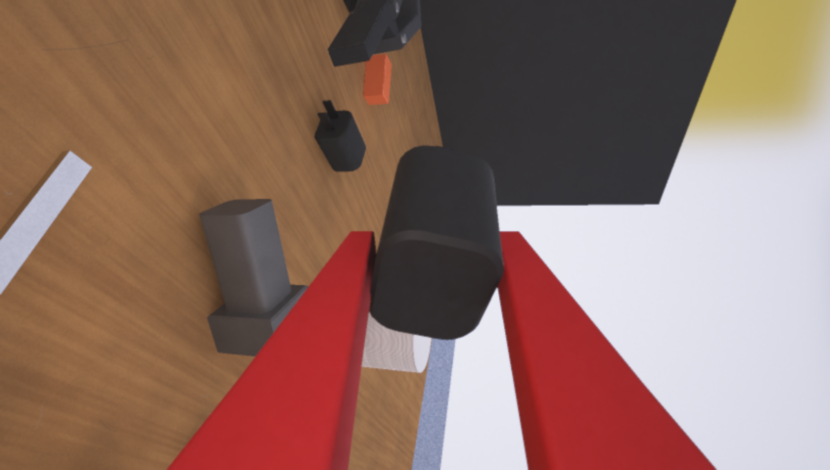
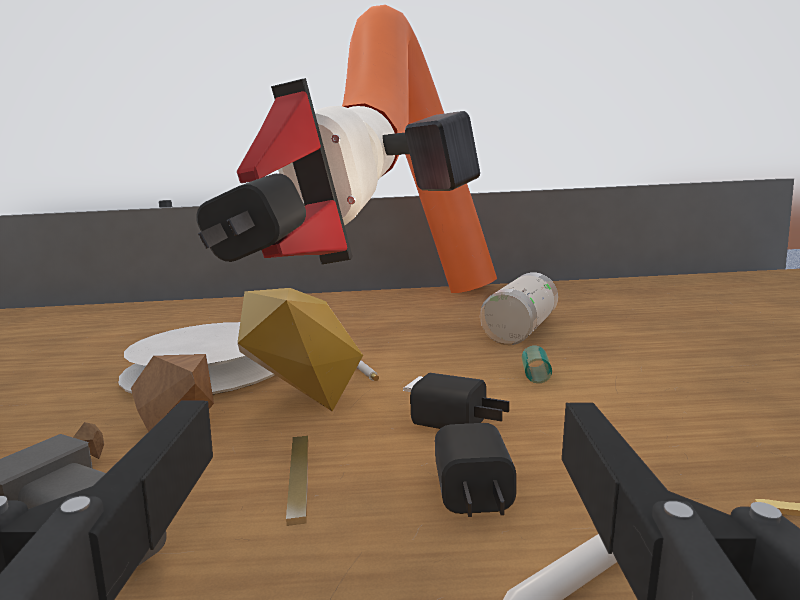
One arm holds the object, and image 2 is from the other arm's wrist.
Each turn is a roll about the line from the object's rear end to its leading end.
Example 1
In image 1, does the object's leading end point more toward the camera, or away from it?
Away
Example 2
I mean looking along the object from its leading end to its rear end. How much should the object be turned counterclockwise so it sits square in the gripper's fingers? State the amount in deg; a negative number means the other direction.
-12
